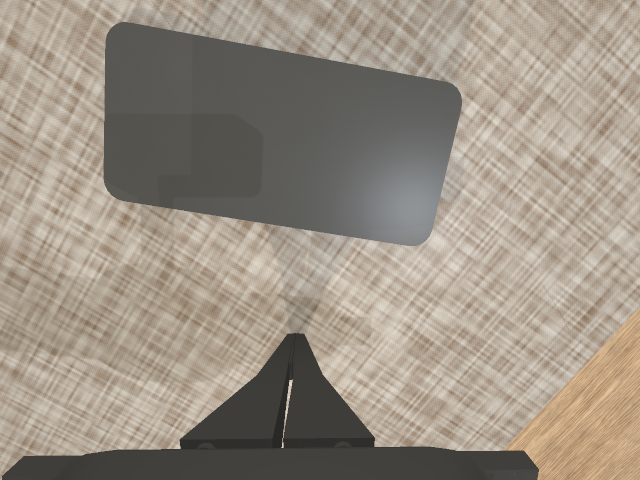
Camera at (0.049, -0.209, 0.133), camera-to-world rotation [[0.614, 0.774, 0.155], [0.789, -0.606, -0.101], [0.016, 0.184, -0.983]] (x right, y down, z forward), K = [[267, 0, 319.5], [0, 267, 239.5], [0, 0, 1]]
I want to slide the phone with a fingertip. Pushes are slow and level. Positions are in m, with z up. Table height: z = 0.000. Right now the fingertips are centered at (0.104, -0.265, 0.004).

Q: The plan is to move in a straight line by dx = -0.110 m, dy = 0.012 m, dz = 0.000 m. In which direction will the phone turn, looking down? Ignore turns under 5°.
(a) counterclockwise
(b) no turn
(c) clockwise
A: c

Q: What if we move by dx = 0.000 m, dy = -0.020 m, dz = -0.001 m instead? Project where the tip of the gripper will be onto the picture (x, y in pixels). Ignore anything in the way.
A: (267, 359)

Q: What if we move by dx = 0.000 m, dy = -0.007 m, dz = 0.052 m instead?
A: (269, 437)

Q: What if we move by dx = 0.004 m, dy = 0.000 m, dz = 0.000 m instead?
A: (301, 346)

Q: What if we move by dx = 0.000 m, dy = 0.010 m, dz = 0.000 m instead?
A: (311, 329)

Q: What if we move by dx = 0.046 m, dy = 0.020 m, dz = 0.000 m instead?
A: (377, 379)
